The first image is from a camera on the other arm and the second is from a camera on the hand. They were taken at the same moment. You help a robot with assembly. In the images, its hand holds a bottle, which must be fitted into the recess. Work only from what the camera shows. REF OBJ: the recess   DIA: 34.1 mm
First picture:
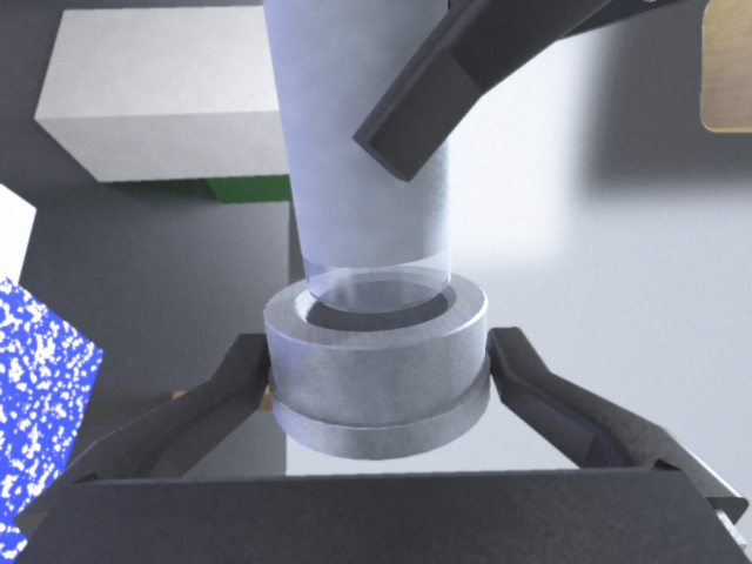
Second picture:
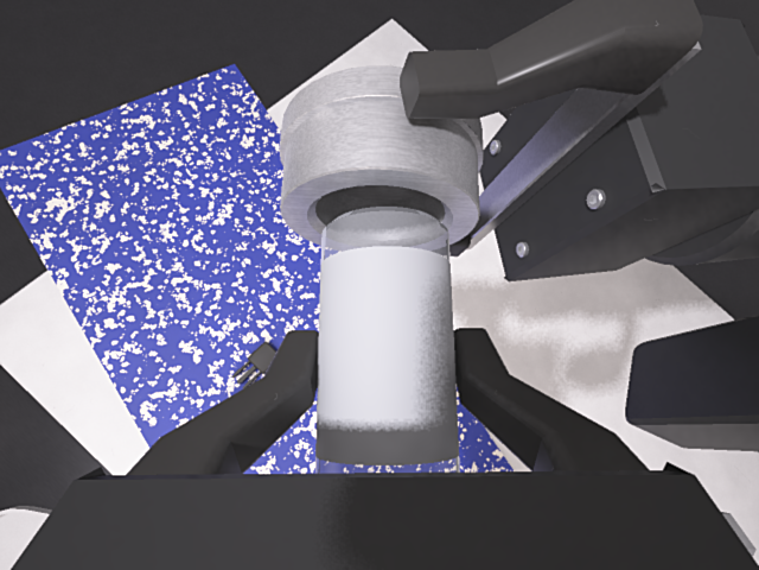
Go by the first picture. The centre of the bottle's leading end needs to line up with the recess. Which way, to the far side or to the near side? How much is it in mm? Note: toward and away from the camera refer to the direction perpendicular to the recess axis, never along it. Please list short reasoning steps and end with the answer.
The first picture: leading end at [379, 286], recess at [374, 296]
The second picture: leading end at [385, 230], recess at [380, 222]
Let g be the gap along the axis, d the offset away from the first picture's camera, and s the offset to the right in the first picture
s ≈ 1.3 mm
In the first picture it looks 2.2 mm out along the axis: 0.93 g + 0.36 d = 2.2
In the second picture it looks 1.4 mm across the axis (right is positive): -0.98 d + 0.2 s = 1.4
Solving: g = 2.8 mm, d = -1.2 mm
Final answer: 1.2 mm to the far side

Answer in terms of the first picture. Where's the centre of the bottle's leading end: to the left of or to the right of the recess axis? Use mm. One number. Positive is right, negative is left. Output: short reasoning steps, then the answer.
Leading end at [379, 286], recess at [374, 296]
Gap along the axis ≈ 2.8 mm
Pushed straight in, it lands at [380, 297]
Its miss has a component of 5.3 px right
Scale that way ≈ 4.26 px/mm
Offset = 5.3 / 4.26 = 1.2 mm
Final answer: 1.2

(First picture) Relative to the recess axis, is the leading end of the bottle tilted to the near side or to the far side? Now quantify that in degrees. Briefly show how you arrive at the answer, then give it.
Leading end at [379, 286]
50 mm back along its center line: [358, 34]
If it were straight, that would be at [363, 36]
The difference has a component of 2.3 px to the near side
At about 1.3 px/mm, that's 2.3 / 1.3 = 1.8 mm
Its rear end leans asin(1.8 / 50) = 2° that way, so its leading end points to the far side
Final answer: 2° to the far side

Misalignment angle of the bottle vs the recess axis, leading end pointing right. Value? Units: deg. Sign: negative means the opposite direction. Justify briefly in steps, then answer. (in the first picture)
Leading end at [379, 286]
50 mm back along its center line: [358, 34]
If it were straight, that would be at [363, 36]
The difference has a component of 5.4 px left
At about 5.38 px/mm, that's 5.4 / 5.38 = 1.0 mm
Its rear end leans asin(1.0 / 50) = 1° that way, so its leading end points right
Final answer: 1
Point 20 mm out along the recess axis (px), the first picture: [369, 211]
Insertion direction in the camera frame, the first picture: [0.06, 0.93, 0.35]
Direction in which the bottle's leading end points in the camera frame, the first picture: [0.08, 0.92, 0.39]
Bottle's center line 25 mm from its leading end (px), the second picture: [386, 326]
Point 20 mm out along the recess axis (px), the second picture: [378, 295]
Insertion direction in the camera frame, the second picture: [0.02, -0.97, 0.25]
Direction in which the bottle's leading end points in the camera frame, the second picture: [-0.01, -0.97, 0.23]
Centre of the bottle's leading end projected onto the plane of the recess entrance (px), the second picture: [385, 220]

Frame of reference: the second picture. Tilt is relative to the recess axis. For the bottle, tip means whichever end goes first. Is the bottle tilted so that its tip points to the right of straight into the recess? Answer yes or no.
no
